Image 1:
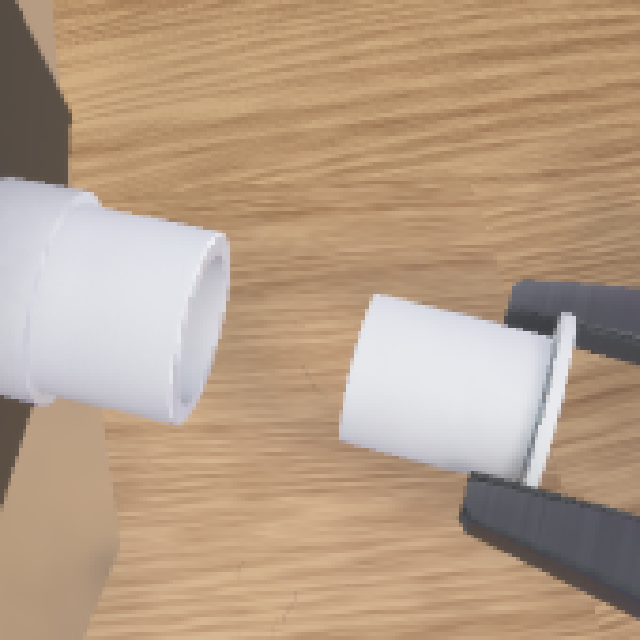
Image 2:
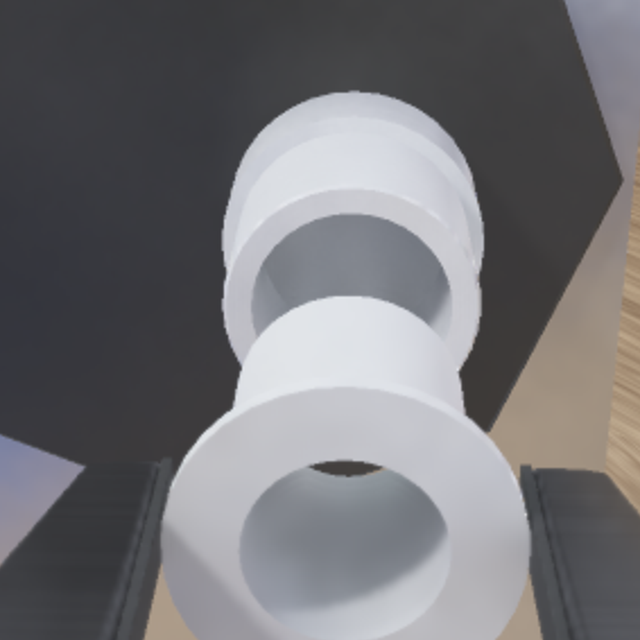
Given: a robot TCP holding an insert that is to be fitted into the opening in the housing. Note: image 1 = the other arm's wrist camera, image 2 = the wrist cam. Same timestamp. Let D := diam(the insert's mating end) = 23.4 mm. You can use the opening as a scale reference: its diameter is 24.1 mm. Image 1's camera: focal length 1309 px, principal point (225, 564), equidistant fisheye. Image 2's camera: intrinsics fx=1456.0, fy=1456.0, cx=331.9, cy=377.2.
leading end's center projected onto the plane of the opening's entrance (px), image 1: (202, 329)

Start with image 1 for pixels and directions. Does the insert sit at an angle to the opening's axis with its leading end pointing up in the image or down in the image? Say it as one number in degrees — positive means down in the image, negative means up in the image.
0
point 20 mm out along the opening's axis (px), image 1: (327, 359)
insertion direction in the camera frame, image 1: [-0.96, -0.26, 0.14]
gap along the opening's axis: 24.9 mm
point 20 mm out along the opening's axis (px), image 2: (350, 380)
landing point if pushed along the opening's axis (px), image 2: (351, 309)
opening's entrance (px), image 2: (351, 309)

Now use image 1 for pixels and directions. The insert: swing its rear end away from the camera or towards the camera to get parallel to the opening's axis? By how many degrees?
0 degrees
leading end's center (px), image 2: (349, 400)
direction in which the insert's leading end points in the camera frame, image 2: [0.02, -0.42, 0.91]
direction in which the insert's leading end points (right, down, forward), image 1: [-0.96, -0.26, 0.15]
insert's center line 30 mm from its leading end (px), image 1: (549, 416)

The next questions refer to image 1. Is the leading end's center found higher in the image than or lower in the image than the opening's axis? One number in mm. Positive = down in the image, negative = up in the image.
0.0
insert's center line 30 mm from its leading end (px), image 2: (344, 552)
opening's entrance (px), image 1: (202, 329)
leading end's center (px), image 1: (358, 367)
